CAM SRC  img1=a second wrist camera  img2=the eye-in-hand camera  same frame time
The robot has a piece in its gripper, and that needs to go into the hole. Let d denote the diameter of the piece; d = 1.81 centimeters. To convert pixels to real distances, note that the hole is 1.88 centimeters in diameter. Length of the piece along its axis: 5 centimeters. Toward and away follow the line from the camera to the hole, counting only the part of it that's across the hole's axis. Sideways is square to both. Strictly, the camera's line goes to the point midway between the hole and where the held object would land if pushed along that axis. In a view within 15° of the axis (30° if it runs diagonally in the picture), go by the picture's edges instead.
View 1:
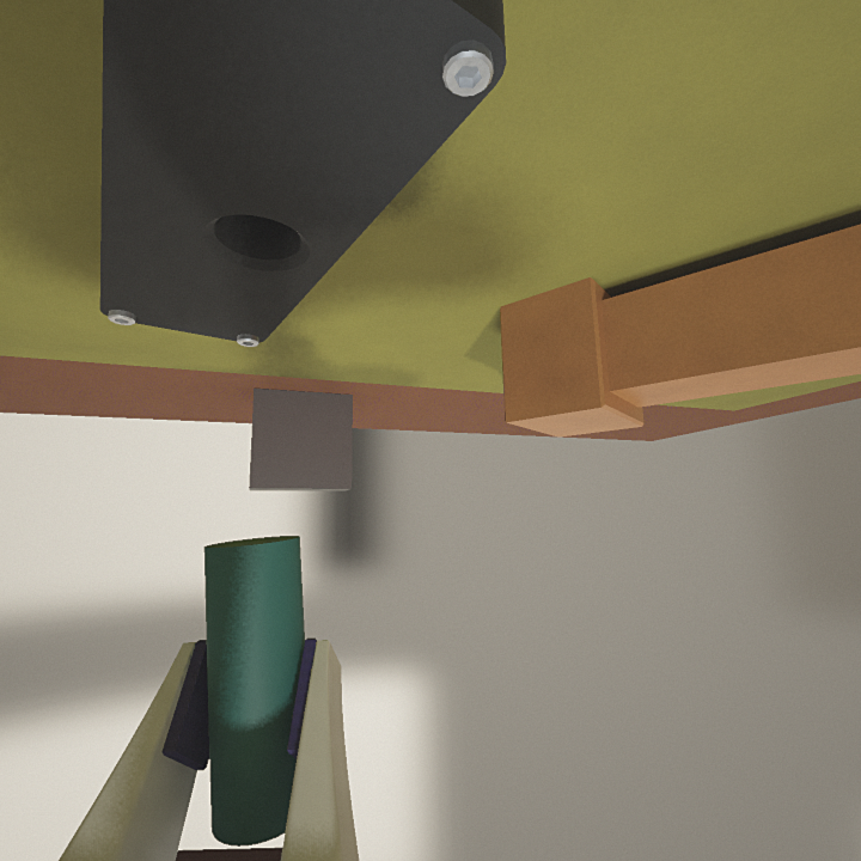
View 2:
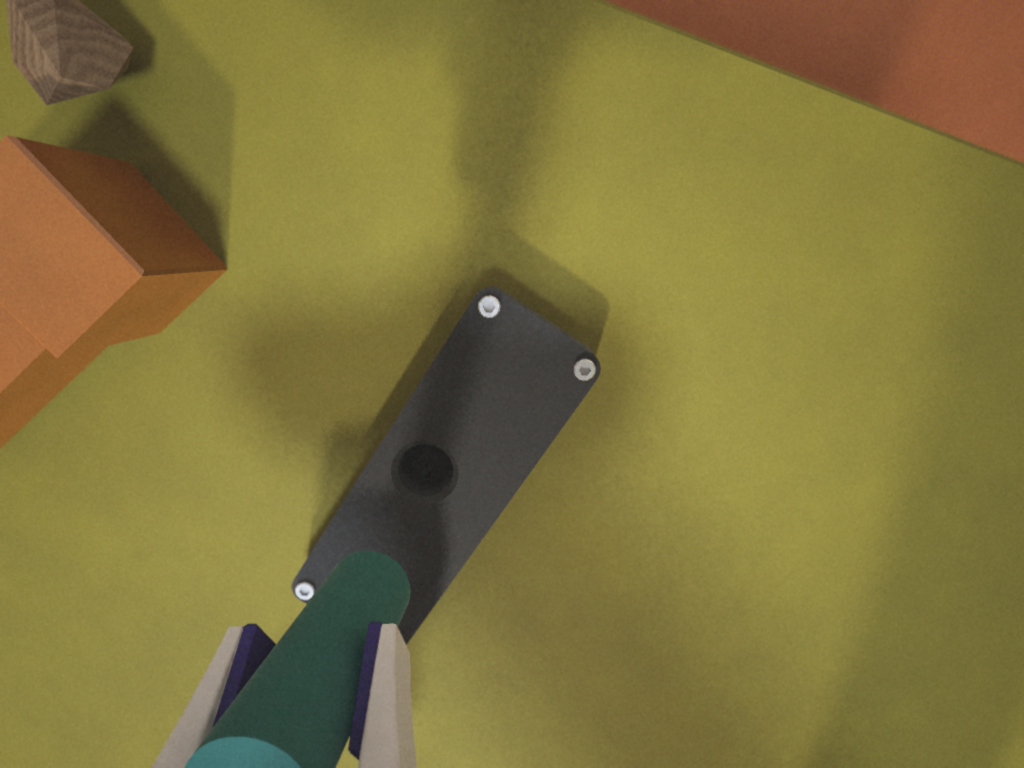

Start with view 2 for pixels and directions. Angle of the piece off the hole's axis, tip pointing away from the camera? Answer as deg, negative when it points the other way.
2

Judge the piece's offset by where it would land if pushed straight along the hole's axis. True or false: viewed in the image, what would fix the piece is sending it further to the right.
True

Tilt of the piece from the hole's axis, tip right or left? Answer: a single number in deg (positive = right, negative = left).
5

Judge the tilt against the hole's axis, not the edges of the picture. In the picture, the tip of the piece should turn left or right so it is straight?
left

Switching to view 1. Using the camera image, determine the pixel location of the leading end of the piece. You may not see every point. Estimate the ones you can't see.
(253, 541)

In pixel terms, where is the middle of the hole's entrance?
(258, 245)

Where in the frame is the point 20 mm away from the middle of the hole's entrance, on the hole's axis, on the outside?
(254, 329)

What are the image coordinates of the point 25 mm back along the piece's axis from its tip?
(258, 671)

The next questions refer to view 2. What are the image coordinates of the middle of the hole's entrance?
(424, 472)

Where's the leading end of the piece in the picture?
(369, 588)

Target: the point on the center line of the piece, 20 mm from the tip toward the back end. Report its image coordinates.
(335, 647)

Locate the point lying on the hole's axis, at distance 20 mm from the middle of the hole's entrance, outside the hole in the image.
(414, 499)

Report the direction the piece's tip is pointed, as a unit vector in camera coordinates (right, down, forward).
[0.07, -0.18, 0.98]

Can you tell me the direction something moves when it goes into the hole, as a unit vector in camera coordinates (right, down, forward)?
[0.00, -0.24, 0.97]

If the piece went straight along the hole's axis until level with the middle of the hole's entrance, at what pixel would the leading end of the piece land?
(419, 472)

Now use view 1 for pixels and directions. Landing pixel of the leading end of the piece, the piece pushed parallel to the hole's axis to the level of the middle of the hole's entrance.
(267, 246)
